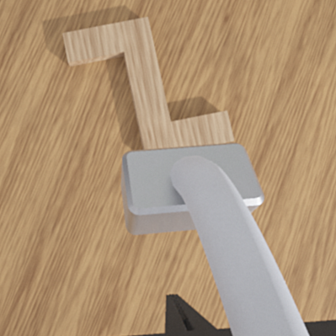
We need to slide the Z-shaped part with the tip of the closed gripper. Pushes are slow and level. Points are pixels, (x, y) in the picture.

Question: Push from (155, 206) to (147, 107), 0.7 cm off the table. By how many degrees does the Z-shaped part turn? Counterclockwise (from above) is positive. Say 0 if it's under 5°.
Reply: 0
